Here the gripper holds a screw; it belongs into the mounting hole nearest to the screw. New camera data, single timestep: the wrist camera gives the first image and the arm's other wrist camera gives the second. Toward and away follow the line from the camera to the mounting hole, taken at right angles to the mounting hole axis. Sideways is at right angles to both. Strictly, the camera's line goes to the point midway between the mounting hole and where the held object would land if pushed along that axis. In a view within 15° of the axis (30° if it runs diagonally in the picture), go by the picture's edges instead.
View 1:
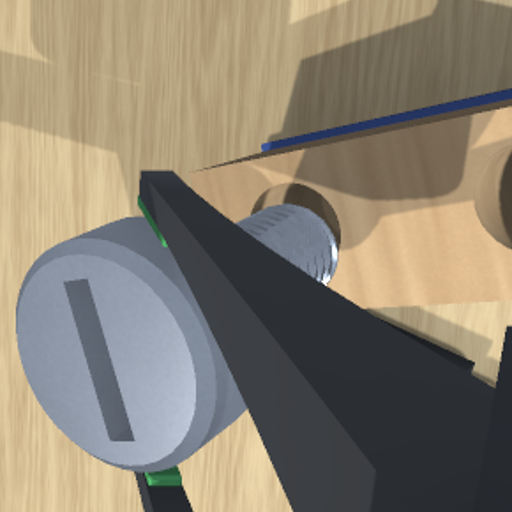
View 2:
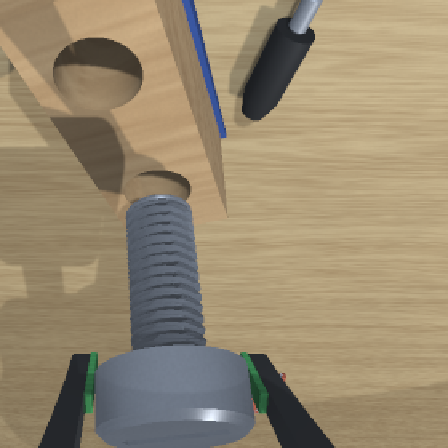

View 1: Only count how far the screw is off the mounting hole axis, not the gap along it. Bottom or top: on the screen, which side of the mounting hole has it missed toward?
bottom

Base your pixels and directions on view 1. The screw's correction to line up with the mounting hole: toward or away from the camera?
Away

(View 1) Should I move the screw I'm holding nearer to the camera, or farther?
I should move it farther.

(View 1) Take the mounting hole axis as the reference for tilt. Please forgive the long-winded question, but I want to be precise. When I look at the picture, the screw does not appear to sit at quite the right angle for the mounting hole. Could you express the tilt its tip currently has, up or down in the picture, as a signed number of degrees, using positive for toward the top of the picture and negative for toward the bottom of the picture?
+3°

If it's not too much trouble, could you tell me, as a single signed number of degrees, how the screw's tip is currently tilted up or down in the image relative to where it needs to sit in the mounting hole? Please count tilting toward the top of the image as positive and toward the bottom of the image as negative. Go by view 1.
+3°

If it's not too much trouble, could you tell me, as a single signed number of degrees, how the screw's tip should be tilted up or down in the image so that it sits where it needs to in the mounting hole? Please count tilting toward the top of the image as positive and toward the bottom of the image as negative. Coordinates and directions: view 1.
-3°
